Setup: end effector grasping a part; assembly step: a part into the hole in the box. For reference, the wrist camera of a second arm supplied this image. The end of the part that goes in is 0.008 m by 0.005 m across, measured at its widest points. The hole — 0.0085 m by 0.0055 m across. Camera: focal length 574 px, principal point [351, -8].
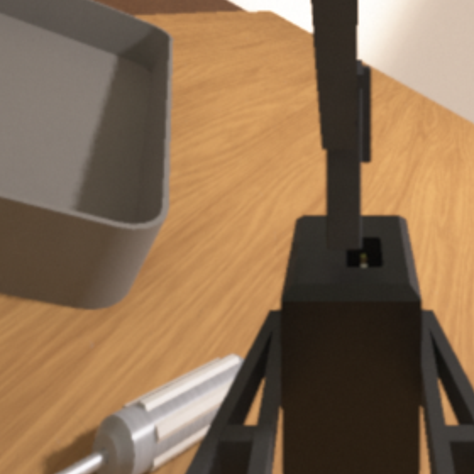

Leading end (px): [343, 236]
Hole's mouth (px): [363, 251]
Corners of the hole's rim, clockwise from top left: [345, 236], [380, 236], [383, 267], [345, 267]
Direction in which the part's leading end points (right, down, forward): [0.00, 1.00, 0.10]

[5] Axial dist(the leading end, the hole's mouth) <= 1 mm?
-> No
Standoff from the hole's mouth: 3.4 mm
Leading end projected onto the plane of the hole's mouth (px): [343, 258]

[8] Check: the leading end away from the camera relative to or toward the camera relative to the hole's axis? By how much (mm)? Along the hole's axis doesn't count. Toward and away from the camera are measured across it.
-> 1.7 mm toward

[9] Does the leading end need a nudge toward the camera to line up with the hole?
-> No

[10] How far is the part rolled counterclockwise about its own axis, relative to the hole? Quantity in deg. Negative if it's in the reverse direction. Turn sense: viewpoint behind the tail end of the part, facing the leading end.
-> 0
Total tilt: 0 degrees
